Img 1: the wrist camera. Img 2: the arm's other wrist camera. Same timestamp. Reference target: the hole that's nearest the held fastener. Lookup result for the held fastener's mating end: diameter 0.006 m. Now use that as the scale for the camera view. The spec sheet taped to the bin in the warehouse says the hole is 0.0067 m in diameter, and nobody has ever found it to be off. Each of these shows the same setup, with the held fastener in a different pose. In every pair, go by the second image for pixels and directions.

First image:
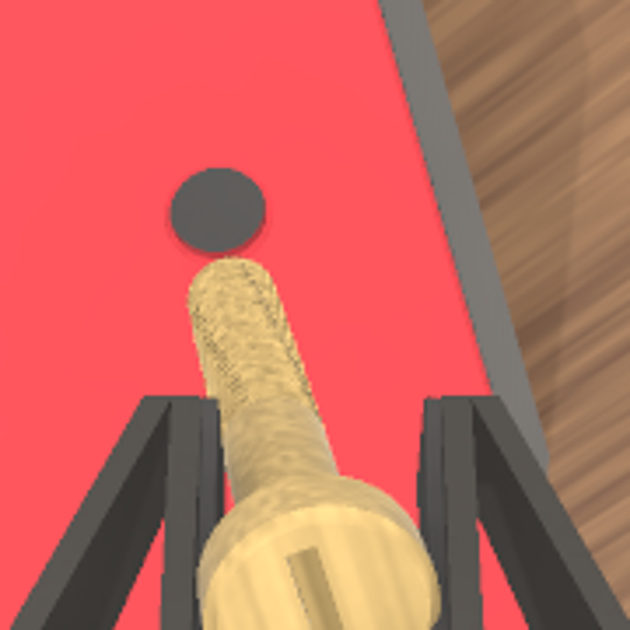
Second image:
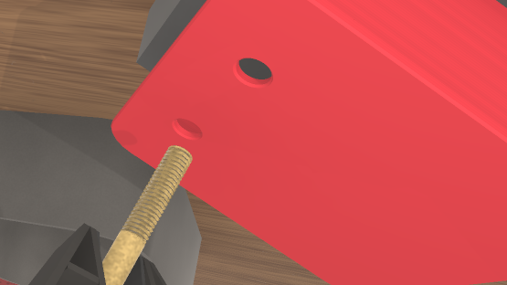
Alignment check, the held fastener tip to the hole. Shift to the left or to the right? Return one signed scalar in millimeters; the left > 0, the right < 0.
+1

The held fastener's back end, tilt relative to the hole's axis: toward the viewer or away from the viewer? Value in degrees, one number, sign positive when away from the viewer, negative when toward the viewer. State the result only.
0

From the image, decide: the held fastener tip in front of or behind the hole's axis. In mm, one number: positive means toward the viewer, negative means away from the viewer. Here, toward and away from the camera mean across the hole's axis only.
+3

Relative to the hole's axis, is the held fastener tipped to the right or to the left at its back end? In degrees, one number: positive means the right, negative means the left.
-1

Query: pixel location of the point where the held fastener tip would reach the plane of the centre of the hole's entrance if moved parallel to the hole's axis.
(195, 126)

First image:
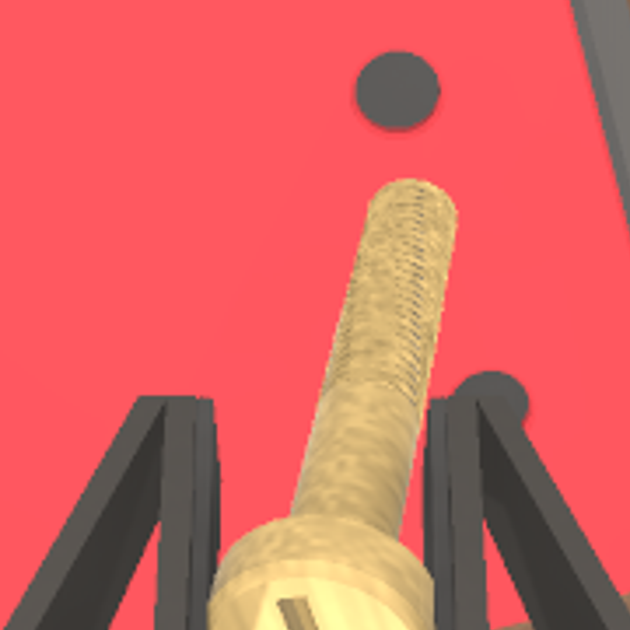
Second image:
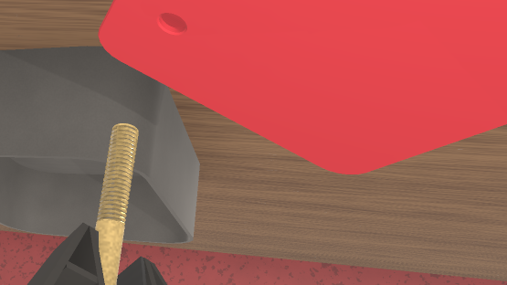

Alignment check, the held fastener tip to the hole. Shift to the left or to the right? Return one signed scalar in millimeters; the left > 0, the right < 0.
0

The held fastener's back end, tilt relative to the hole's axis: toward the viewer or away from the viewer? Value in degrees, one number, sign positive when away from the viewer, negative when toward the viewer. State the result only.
-7

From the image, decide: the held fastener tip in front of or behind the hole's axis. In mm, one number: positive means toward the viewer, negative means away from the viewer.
0

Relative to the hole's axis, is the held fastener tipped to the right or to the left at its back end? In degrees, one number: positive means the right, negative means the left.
+13

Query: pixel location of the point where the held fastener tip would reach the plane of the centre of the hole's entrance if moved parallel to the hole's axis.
(172, 24)
